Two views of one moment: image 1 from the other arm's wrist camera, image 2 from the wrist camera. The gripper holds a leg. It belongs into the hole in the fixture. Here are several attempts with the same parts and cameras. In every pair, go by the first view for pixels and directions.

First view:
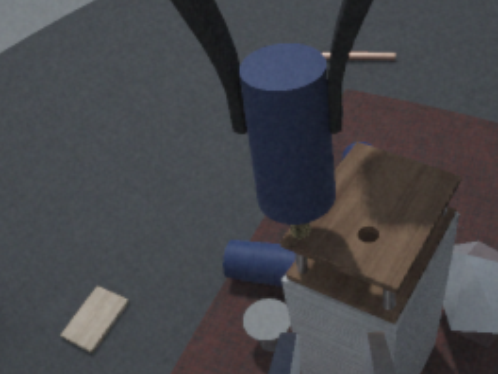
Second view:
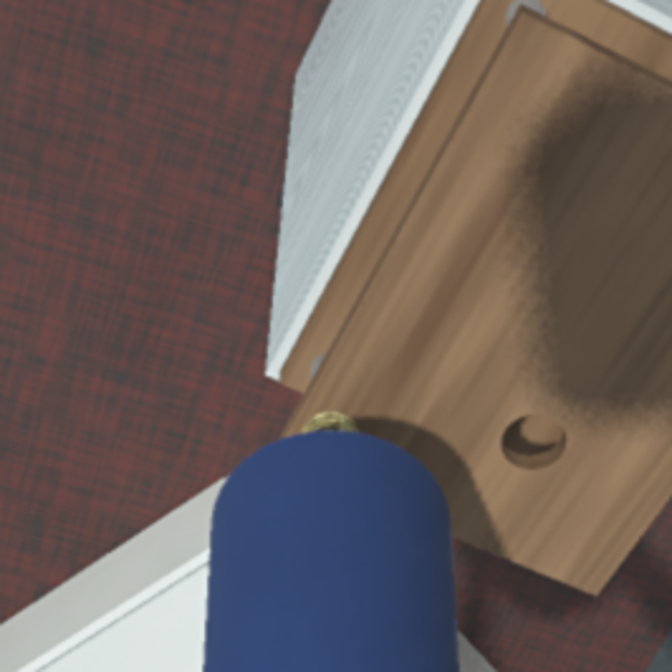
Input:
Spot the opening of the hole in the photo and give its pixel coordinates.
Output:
(368, 234)

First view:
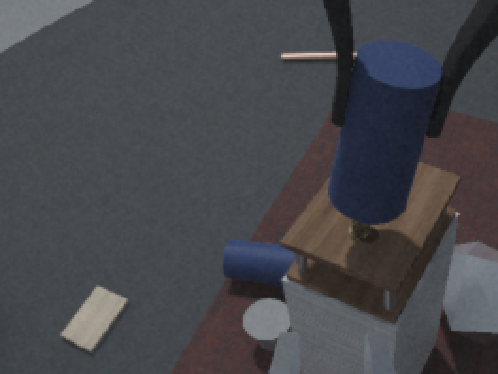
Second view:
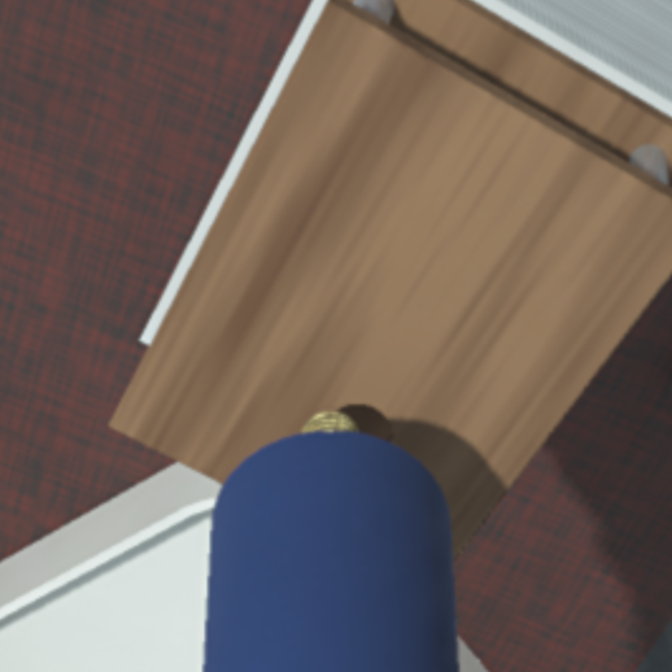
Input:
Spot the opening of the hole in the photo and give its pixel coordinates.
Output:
(368, 234)

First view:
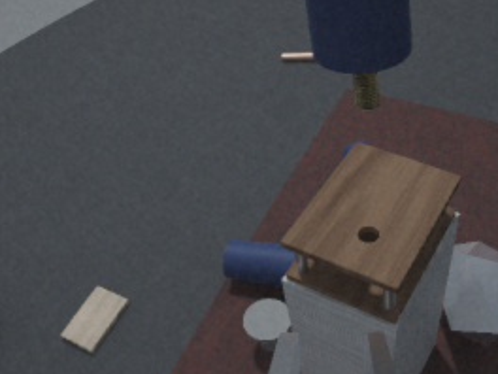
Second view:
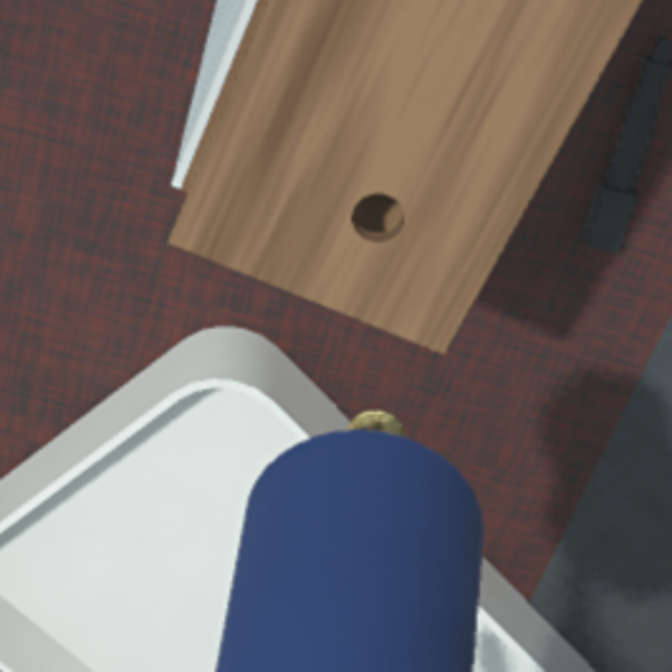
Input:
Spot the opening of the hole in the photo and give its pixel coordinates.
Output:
(368, 234)

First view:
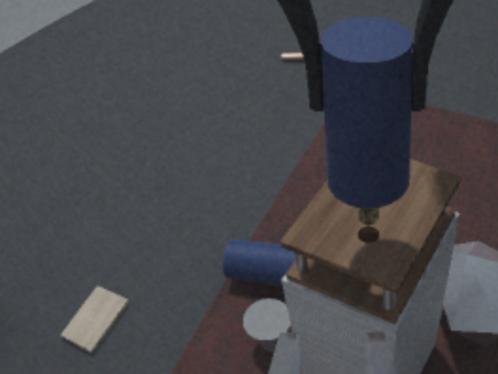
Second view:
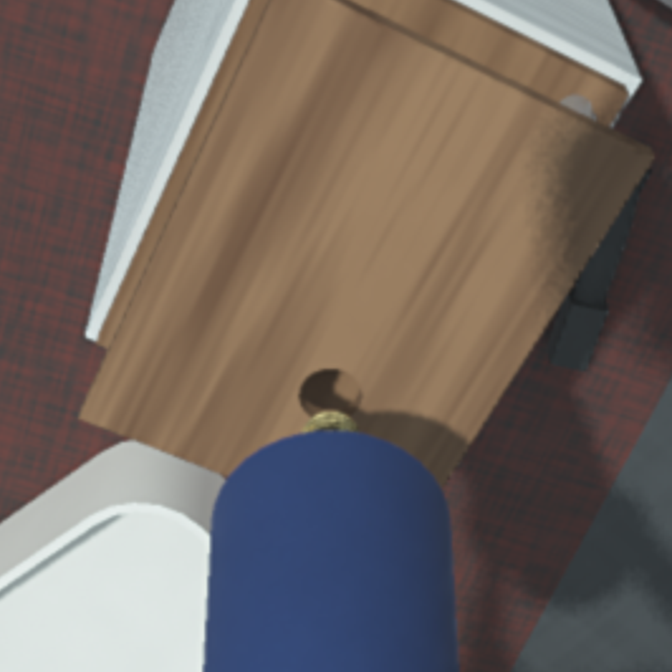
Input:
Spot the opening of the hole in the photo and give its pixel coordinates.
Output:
(368, 234)
